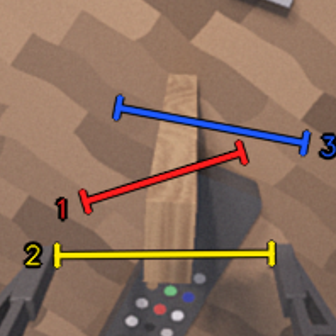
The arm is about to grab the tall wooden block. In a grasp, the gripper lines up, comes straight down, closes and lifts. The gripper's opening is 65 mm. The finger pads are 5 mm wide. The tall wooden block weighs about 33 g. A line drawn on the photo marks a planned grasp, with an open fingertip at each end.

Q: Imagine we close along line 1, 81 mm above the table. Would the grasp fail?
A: No
